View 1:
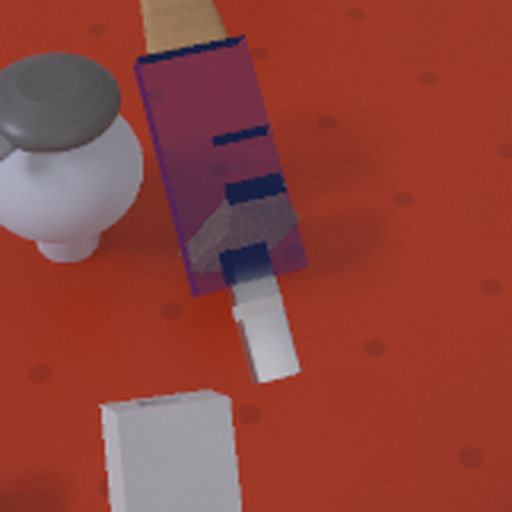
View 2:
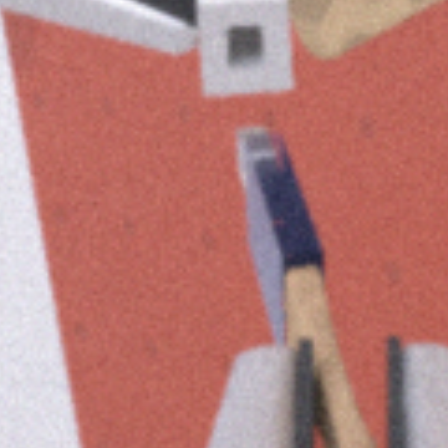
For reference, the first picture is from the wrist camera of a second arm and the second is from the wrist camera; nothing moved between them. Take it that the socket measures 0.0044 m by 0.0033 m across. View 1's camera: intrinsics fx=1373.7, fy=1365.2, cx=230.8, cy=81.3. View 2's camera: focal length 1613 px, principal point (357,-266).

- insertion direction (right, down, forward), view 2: [-0.08, -0.30, 0.95]
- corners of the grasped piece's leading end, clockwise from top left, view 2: (236,127), (265,124), (266,163), (237,167)
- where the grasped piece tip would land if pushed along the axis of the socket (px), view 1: (277,384)
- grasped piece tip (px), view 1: (276,378)

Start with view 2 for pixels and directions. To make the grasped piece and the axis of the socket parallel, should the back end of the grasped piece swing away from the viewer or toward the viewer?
away
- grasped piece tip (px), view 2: (251,145)
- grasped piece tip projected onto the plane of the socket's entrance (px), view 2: (251,142)

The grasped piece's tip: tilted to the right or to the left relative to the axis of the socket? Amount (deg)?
7 deg left
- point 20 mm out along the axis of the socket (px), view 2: (247,169)
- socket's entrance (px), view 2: (245,47)
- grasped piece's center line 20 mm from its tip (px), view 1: (217,155)
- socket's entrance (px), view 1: (163,400)

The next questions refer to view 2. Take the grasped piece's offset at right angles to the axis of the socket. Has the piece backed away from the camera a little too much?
Yes

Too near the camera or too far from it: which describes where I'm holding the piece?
Too far from it.

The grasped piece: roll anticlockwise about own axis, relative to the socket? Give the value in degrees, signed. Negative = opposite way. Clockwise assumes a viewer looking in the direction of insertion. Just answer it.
-2
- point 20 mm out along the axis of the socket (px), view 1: (138,163)
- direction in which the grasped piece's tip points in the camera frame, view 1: [0.26, 0.94, -0.21]
